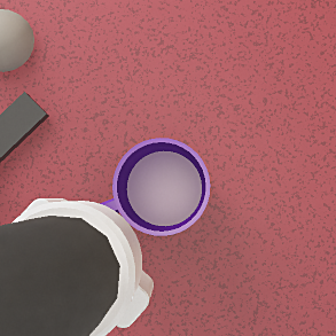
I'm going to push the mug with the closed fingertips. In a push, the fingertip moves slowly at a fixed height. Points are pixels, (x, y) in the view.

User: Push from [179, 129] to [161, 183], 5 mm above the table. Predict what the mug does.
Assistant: It slides along with almost no turn.
